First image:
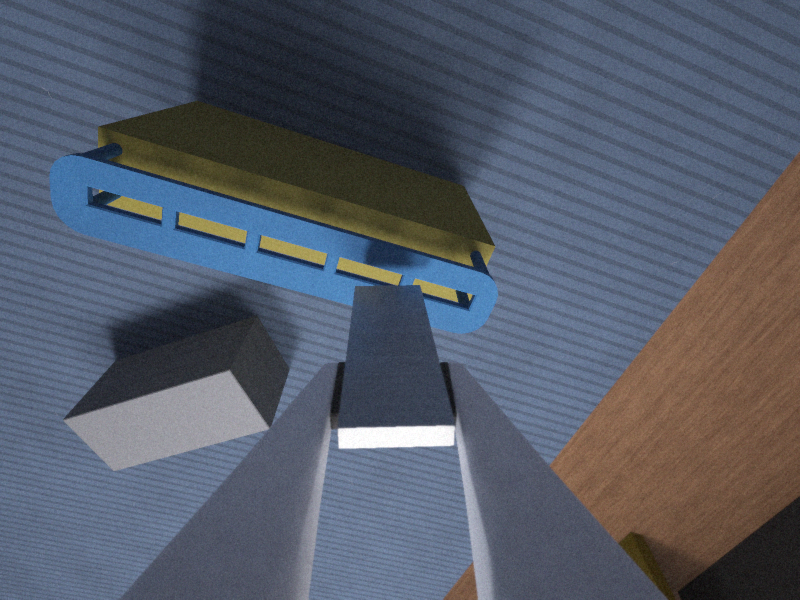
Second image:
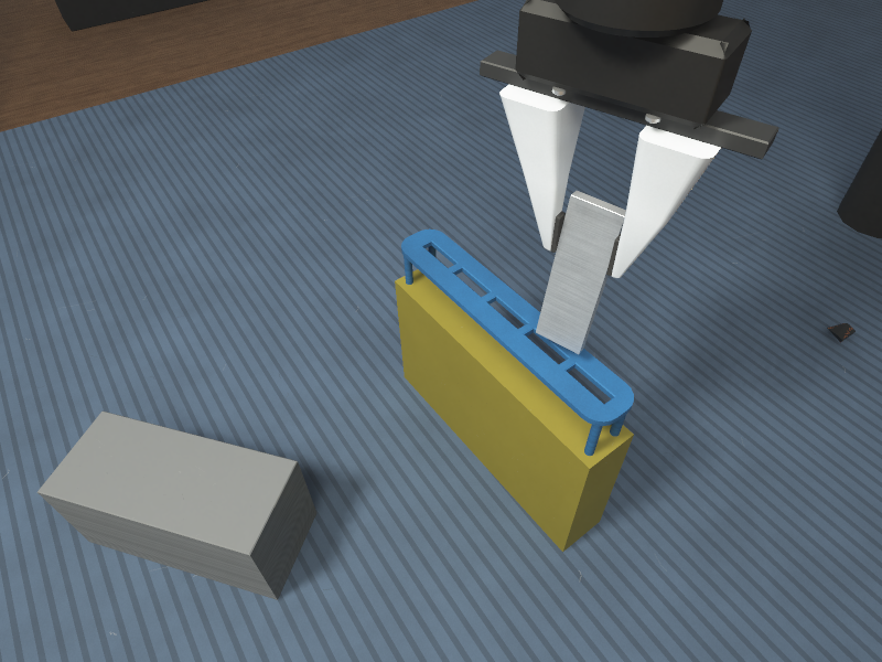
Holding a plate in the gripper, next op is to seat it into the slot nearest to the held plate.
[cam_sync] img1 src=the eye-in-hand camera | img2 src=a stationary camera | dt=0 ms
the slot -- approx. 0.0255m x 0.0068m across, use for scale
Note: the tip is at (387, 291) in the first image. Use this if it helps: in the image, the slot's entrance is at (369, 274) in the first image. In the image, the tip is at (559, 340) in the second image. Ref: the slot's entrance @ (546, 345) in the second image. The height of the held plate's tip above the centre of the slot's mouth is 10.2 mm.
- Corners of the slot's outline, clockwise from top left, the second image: (524, 333), (533, 327), (568, 357), (558, 363)
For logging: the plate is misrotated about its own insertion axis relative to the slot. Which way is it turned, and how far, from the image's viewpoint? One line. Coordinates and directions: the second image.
counterclockwise 17 degrees
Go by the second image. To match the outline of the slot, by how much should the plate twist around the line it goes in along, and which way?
Clockwise, 17°.
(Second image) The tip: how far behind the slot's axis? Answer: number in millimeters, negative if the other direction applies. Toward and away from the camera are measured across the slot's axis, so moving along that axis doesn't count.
-4.6
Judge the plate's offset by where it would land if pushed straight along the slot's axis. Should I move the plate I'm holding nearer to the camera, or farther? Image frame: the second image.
I should move it farther.
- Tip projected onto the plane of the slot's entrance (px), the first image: (388, 279)
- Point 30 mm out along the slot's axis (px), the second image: (553, 303)
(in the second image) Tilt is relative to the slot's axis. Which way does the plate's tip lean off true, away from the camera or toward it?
Toward
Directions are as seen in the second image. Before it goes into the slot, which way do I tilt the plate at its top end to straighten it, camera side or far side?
Camera side
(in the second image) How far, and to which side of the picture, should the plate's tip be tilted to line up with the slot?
4° to the right
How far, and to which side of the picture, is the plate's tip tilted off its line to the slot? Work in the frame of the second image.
4° to the left
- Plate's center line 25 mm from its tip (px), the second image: (570, 302)
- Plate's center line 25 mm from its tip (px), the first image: (389, 322)
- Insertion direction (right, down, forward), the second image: [0.02, 0.68, 0.73]
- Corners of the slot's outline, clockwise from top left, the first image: (339, 257), (403, 275), (397, 290), (335, 273)
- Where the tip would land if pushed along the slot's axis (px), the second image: (556, 354)
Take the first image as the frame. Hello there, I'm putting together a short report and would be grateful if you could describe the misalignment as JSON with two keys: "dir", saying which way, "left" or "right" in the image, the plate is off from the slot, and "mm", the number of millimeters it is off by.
{"dir": "right", "mm": 7.4}
